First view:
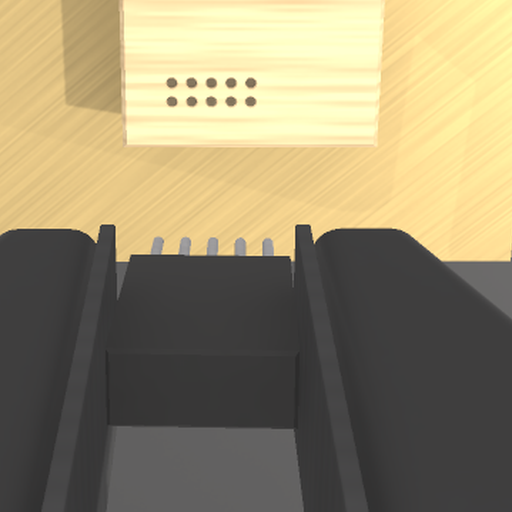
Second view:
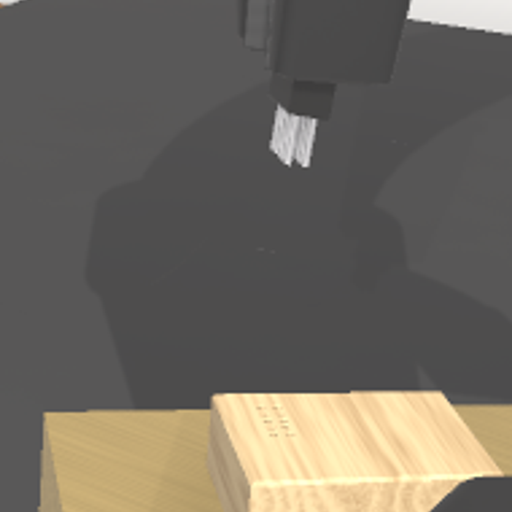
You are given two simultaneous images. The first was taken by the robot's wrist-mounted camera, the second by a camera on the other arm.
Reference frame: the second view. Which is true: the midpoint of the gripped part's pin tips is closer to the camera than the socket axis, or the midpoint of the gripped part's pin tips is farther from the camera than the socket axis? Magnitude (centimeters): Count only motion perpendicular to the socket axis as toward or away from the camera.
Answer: 0.04 cm closer
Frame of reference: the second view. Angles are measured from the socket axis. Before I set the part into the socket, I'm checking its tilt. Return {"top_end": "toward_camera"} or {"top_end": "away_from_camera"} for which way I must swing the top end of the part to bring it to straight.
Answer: {"top_end": "toward_camera"}
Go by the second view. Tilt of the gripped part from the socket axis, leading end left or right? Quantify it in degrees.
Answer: 5° left
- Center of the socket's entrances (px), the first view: [211, 92]
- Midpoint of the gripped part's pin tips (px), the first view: [213, 255]
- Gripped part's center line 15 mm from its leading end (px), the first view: [207, 324]
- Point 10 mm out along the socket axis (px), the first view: [211, 119]
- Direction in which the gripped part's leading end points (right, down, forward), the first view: [0.02, -0.23, 0.97]
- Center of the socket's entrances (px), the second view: [275, 420]
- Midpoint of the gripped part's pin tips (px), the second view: [288, 157]
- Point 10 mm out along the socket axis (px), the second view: [280, 360]
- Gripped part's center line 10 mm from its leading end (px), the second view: [301, 91]
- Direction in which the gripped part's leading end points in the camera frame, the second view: [-0.23, 0.95, 0.22]
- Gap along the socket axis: 4.22 cm
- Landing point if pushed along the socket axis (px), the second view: [264, 420]
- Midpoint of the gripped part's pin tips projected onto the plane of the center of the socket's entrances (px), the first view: [211, 104]
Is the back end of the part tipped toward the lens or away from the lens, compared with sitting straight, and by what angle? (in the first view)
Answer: Toward the lens, 6°
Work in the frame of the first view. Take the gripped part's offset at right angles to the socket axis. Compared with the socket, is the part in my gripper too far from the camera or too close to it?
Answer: It's too far from the camera.
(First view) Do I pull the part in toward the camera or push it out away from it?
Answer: Pull it in toward the camera, 1.7 mm.
